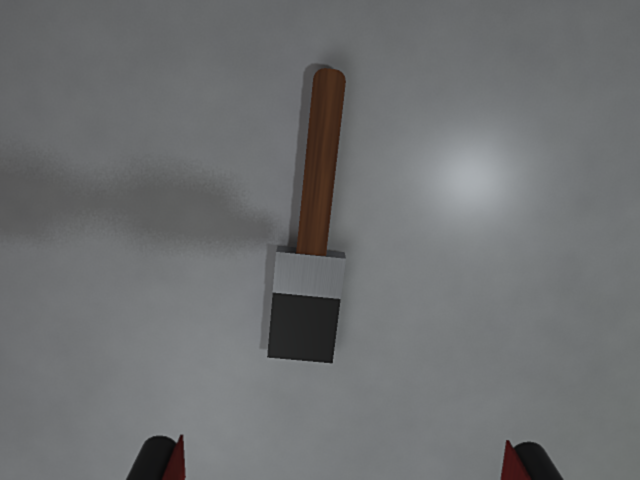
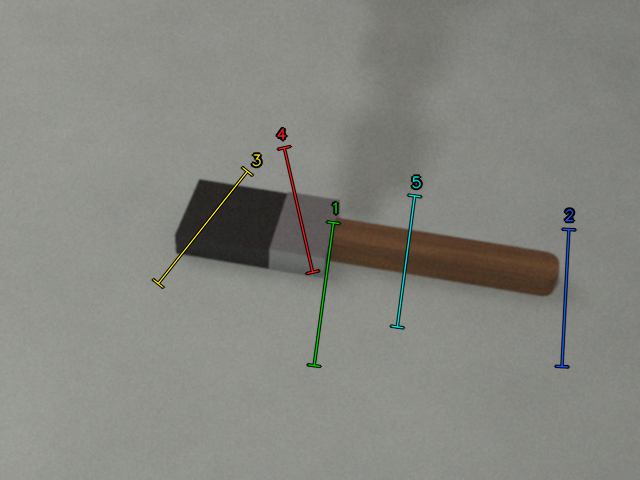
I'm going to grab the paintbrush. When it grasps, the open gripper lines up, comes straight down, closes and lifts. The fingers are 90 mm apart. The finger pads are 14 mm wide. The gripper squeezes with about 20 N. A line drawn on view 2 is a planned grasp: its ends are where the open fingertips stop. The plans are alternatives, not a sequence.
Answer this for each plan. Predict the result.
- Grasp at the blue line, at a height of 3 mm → A finger catches its edge, and pushes it aside.
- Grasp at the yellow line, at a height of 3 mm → It's held firmly, and lifts cleanly.
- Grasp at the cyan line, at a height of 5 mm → It's held firmly, and lifts cleanly.
